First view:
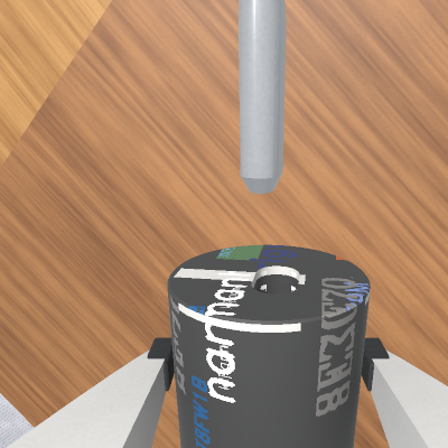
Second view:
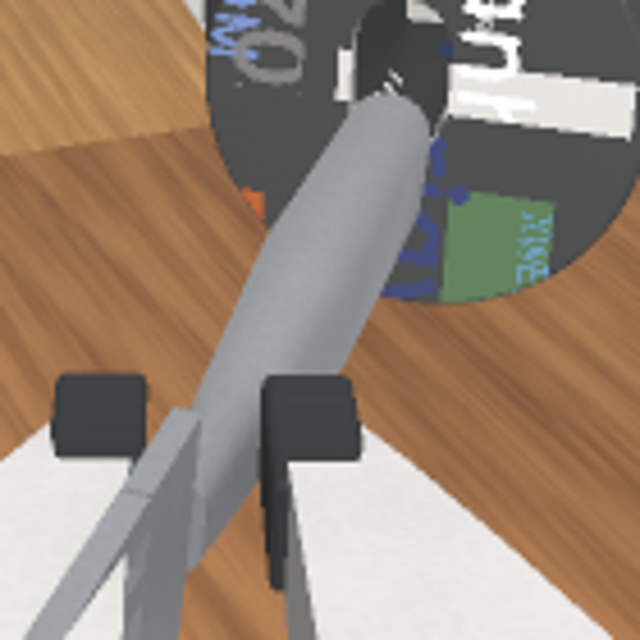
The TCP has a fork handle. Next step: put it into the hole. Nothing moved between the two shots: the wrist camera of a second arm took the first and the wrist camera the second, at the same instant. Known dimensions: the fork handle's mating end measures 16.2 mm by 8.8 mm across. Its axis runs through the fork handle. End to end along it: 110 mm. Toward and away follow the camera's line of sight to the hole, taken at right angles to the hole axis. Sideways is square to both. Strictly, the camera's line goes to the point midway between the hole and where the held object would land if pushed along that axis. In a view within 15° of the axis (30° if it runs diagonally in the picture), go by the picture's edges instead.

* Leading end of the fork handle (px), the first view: (262, 189)
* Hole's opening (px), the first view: (276, 279)
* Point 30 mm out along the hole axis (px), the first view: (278, 162)
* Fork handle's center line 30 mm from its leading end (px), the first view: (263, 52)
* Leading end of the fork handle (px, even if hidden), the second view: (391, 152)
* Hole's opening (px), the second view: (400, 76)
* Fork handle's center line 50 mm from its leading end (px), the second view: (263, 375)
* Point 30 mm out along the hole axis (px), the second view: (341, 168)
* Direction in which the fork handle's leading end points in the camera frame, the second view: [0.30, -0.32, 0.90]
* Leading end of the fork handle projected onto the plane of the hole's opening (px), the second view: (431, 82)
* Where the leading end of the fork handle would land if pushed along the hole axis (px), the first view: (262, 278)
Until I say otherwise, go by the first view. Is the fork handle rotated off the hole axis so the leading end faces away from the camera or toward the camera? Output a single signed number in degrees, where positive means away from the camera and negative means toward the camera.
0
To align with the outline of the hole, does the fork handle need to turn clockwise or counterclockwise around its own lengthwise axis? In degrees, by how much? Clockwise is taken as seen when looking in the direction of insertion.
Counterclockwise, 4 degrees
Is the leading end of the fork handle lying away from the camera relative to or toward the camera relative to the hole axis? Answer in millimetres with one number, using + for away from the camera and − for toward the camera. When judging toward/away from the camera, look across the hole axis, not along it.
0.6
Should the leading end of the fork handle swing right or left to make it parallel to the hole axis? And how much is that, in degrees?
0 degrees
